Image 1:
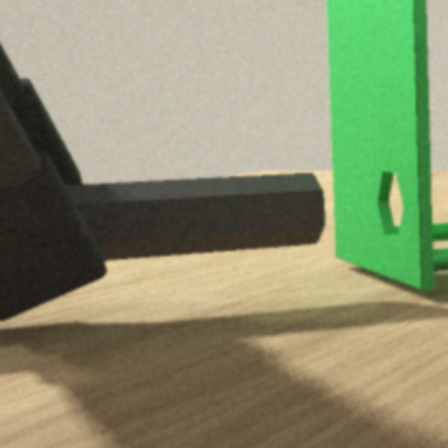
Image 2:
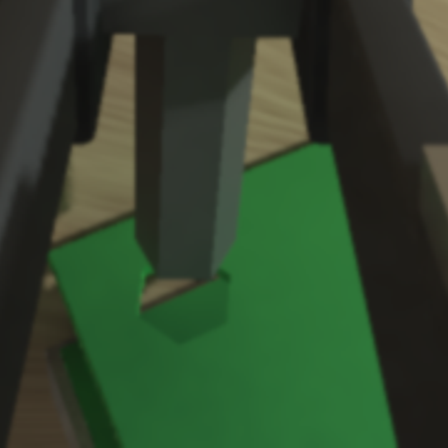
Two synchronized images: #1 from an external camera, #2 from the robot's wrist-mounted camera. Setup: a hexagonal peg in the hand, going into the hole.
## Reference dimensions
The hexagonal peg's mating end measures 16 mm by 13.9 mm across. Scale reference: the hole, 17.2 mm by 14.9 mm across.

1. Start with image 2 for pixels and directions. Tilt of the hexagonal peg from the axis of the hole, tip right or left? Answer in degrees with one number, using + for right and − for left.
-1.3
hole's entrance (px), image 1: (389, 204)
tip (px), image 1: (318, 208)
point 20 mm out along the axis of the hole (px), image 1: (303, 209)
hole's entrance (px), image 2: (184, 294)
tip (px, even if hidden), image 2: (184, 241)
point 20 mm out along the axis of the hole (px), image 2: (185, 229)
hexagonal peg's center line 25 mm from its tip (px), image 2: (190, 144)
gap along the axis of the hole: 17 mm
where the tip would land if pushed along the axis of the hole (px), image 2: (184, 296)
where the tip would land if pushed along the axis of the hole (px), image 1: (389, 203)
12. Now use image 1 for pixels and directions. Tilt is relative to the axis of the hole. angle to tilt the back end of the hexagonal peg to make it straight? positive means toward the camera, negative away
+1.7°
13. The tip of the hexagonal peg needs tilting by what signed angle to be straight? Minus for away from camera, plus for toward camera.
-1.7°
